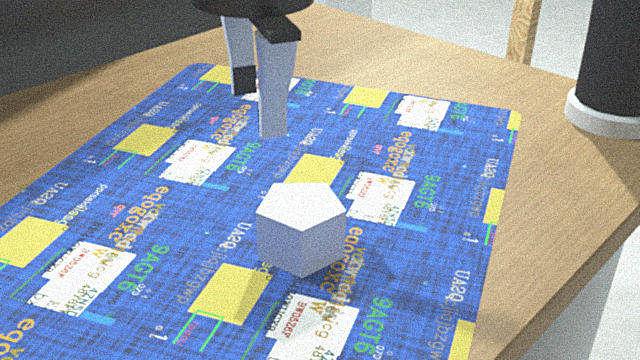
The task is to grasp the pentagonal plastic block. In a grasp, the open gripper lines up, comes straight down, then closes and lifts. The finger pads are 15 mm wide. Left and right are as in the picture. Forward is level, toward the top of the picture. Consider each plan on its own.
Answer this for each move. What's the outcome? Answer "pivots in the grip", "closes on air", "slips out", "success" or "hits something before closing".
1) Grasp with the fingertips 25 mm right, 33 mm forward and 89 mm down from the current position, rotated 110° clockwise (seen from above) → success
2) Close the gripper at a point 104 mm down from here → slips out
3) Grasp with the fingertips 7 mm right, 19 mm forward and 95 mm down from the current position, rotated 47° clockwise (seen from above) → success
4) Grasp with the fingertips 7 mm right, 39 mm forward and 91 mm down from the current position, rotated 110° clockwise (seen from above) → hits something before closing
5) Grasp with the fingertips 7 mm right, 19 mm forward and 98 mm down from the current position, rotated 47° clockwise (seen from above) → success
